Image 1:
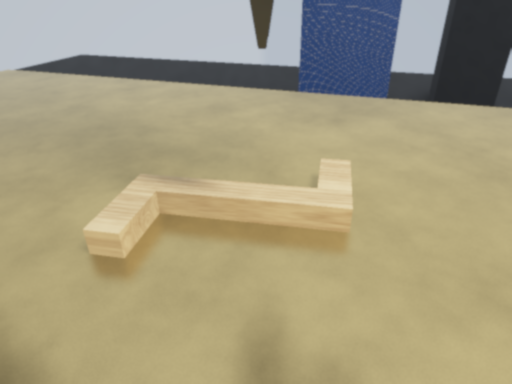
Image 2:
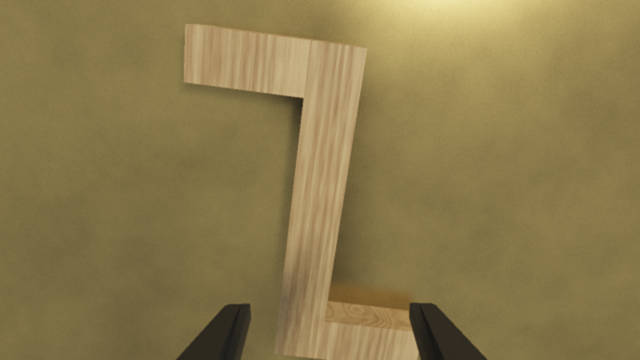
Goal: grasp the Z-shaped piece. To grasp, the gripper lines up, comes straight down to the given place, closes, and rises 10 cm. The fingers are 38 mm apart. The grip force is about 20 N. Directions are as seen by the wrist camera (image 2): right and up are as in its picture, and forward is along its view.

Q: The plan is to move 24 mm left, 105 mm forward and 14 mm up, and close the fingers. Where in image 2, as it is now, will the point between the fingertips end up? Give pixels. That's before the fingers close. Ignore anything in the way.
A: [274, 216]

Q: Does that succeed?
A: No
